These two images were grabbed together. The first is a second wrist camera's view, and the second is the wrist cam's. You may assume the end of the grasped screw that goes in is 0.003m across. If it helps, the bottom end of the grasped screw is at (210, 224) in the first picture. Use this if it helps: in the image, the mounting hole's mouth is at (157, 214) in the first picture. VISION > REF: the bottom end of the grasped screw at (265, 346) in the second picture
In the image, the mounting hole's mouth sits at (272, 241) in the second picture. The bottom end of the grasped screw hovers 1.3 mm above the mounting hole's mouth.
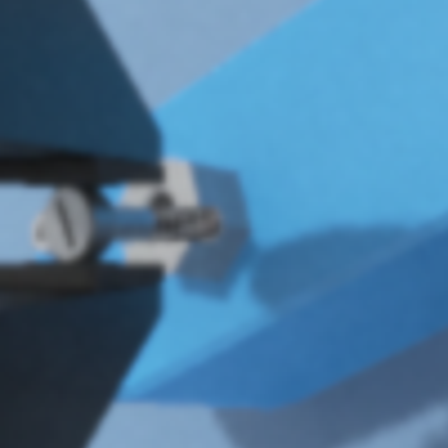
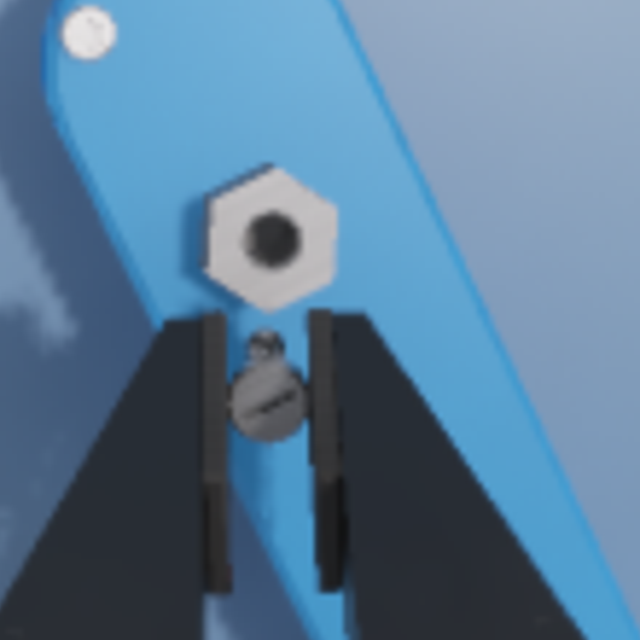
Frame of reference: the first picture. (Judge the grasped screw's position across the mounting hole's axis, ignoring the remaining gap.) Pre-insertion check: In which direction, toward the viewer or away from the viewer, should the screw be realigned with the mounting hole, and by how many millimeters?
Away from the viewer, 7.9 mm

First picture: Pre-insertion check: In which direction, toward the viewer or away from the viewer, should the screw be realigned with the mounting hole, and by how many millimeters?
Away from the viewer, 7.9 mm

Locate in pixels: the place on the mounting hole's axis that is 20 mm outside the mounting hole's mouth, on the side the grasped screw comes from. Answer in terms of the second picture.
(313, 277)

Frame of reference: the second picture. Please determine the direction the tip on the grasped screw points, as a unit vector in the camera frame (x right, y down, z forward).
[0.02, -0.16, 0.99]

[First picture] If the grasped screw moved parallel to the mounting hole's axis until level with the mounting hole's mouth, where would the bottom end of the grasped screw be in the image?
(220, 225)

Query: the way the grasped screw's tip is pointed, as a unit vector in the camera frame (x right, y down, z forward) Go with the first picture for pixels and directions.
[0.45, 0.00, 0.89]

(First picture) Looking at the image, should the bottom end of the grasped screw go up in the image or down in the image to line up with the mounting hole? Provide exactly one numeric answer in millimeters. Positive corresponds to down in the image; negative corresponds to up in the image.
0.0

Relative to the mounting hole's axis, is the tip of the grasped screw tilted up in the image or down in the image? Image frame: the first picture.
up

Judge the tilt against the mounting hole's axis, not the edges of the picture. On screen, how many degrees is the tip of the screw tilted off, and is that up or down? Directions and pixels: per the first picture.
6.2°, up

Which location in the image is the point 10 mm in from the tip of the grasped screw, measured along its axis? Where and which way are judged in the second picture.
(267, 380)

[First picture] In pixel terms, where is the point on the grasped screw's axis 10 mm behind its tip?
(124, 224)

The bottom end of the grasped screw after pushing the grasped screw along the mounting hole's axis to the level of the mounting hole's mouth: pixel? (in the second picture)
(263, 343)
